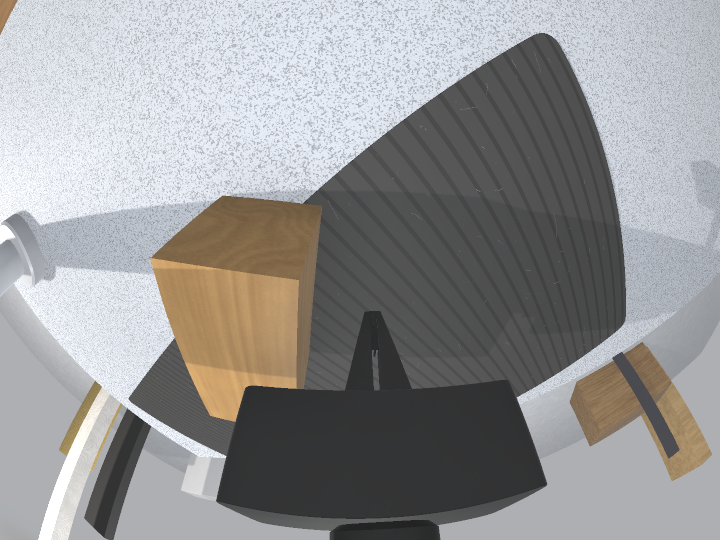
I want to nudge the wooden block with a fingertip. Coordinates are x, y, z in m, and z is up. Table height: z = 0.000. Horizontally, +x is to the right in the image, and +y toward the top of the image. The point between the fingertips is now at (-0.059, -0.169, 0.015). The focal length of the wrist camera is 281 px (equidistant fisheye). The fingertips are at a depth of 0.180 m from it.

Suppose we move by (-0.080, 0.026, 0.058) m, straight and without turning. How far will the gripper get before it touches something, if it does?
About 0.034 m

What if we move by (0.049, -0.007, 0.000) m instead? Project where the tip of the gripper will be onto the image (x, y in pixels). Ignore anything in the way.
(443, 320)
